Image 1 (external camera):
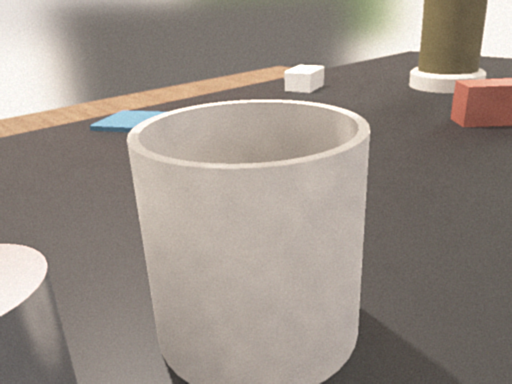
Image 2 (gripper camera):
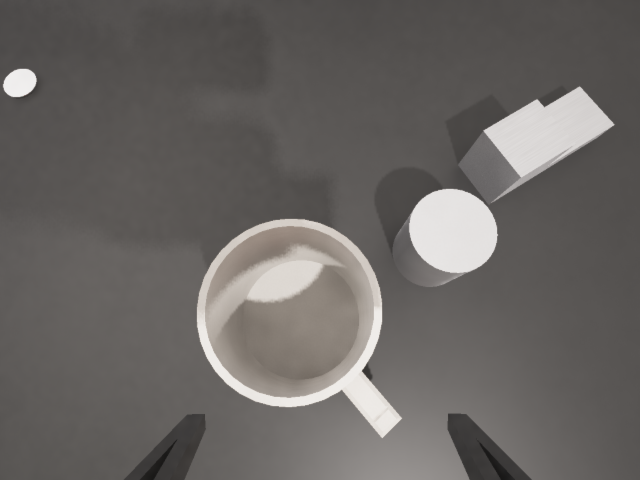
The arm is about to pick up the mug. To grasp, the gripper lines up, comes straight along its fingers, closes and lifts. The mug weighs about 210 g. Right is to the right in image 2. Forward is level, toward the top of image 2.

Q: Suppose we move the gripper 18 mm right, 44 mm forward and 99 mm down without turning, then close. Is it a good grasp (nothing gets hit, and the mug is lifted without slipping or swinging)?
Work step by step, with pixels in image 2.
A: Open fingertips: (298, 297) and (419, 297)
Their height above the table: 41 mm
Way in: clear.
The fingers overlap it by 47 mm from their tips.
Width at the pads: 6 mm
Once gripped, the pads press on it about 10° from head-on.
Weight: about 210 g
Center of mass: (304, 322)
The pads can hold that.
Answer: Yes
